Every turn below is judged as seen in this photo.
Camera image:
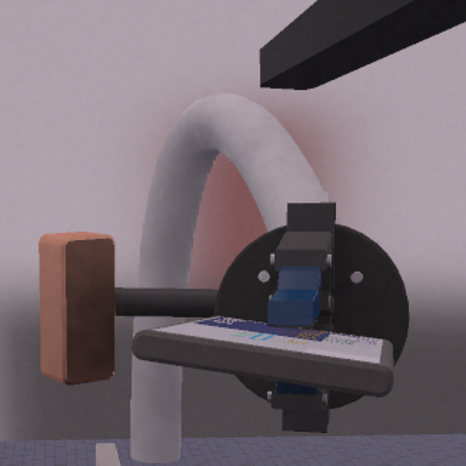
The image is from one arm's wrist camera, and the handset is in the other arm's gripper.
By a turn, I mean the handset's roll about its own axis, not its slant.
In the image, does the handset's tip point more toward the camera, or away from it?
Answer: Toward
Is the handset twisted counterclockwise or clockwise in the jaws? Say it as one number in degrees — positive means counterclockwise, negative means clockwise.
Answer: -7
